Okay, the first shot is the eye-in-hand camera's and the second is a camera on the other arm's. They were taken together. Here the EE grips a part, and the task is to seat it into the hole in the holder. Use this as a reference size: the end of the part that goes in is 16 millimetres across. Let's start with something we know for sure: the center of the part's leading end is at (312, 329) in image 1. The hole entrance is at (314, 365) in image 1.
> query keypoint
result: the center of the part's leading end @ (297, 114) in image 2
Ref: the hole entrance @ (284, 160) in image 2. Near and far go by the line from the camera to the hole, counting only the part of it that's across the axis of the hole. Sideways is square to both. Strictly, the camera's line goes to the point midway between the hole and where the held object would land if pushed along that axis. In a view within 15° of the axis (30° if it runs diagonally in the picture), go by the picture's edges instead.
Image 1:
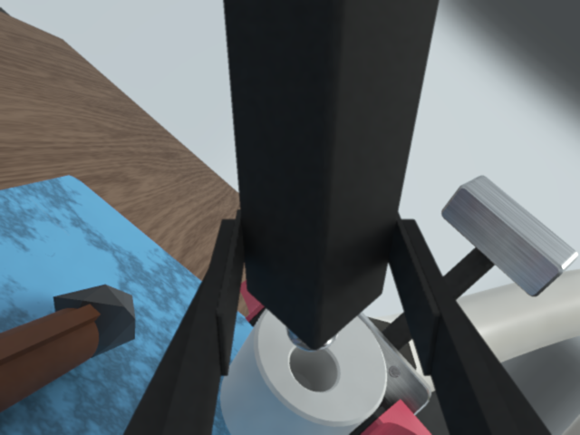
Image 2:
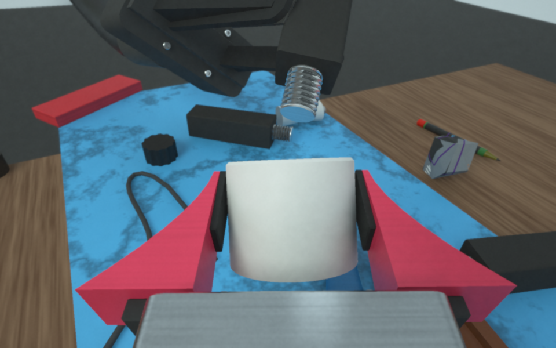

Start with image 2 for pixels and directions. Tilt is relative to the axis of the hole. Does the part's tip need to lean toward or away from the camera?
It needs to lean away from the camera.
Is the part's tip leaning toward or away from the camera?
It's leaning toward the camera.
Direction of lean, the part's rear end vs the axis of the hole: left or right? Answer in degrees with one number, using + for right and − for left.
13
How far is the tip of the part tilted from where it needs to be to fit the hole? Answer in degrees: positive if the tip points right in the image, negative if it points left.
-13°
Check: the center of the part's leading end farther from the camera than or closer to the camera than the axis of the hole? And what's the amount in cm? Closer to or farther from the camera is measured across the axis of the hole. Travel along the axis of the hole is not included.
0.69 cm farther
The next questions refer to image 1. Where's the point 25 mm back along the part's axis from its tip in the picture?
(315, 276)
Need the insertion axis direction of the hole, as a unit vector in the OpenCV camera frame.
[-0.37, 0.66, 0.65]
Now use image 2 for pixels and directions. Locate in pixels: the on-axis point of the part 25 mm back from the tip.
(307, 63)
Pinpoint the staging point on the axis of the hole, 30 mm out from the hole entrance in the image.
(281, 85)
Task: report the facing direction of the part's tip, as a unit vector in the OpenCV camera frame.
[-0.20, 0.94, -0.27]
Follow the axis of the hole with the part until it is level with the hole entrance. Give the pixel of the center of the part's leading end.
(299, 159)
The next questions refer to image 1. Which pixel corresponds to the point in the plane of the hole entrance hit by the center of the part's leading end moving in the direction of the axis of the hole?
(288, 360)
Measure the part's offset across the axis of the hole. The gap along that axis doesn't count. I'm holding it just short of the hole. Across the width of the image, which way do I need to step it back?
To the right.
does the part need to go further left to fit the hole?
no
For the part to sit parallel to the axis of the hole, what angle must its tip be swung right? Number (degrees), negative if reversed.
-17
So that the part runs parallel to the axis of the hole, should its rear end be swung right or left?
right
